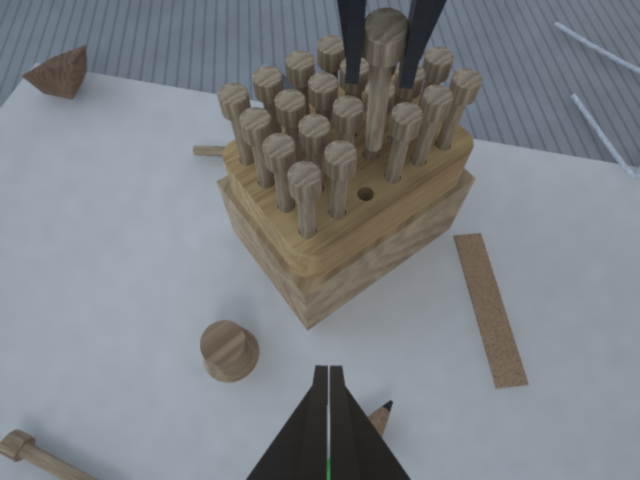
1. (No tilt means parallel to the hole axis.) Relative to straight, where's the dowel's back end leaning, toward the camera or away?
It's leaning toward the camera.
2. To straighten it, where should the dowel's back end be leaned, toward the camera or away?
It should be leaned away from the camera.
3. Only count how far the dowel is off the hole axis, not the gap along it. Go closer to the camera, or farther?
Closer.
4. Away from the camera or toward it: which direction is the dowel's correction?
Toward the camera.
